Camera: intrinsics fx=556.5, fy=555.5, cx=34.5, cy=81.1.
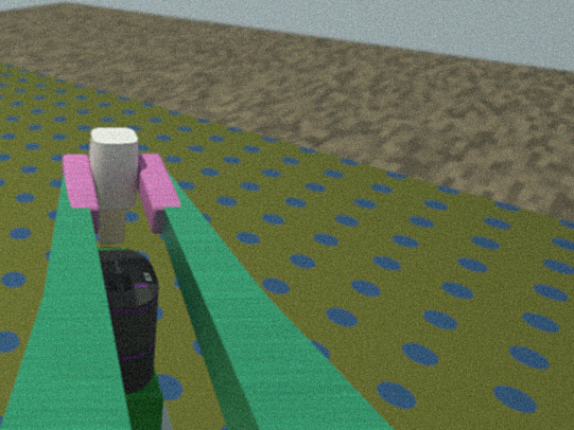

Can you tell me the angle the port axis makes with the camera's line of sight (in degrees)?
54°

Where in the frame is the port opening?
(120, 282)

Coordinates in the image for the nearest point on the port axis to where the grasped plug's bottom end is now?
(121, 248)

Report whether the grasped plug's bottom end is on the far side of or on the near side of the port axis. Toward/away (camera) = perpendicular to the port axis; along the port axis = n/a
far side

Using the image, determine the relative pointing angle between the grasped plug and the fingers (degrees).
94°

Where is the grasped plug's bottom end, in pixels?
(110, 237)

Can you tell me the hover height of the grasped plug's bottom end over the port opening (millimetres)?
10.9 mm

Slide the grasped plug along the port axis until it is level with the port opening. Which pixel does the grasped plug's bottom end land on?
(109, 269)

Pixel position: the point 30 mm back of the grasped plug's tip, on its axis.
(113, 141)

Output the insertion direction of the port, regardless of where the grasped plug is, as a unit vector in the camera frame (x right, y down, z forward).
[0.01, 0.96, 0.28]

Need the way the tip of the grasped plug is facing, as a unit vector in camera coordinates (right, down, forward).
[0.01, 0.96, 0.28]

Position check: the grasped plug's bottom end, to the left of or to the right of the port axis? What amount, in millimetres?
left, 3.2 mm
